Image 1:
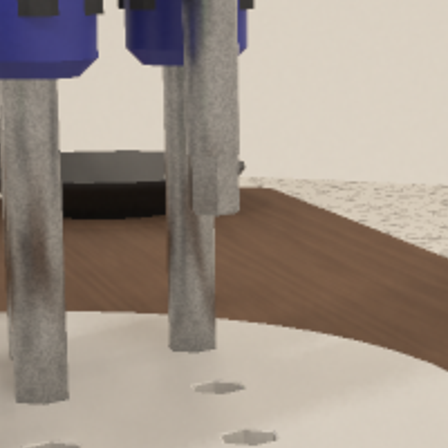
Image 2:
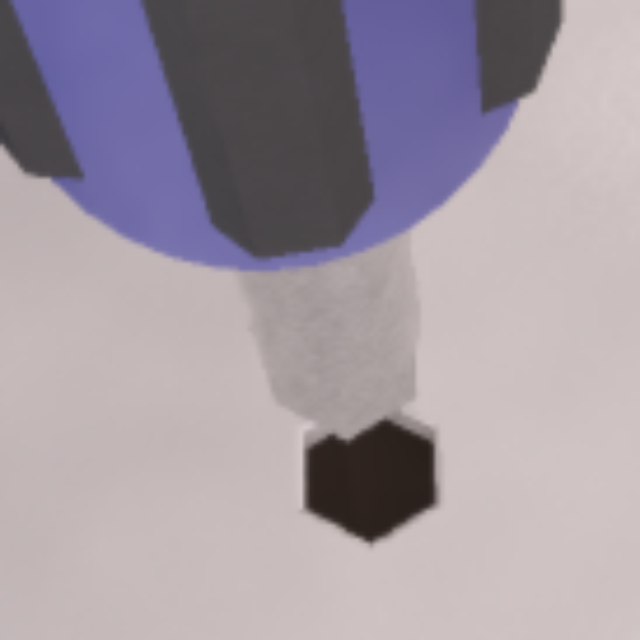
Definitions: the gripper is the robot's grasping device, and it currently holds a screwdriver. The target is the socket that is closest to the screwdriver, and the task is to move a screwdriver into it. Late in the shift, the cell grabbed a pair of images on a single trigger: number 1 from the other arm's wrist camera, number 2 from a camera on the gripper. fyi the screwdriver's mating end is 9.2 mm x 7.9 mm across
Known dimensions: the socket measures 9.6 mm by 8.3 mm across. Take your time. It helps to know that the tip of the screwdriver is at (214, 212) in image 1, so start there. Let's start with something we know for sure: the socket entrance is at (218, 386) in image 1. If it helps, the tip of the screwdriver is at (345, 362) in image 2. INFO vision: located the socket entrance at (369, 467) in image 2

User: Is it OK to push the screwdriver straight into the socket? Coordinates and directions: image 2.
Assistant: Yes. It's lined up and straight, so push it straight in.
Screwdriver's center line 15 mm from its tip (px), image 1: (212, 124)
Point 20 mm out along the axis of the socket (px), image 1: (216, 274)
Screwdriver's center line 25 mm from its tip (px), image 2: (321, 255)
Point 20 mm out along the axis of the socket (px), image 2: (356, 400)
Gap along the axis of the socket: 30.8 mm
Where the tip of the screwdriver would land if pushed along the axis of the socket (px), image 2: (366, 469)
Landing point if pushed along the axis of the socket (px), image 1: (217, 386)
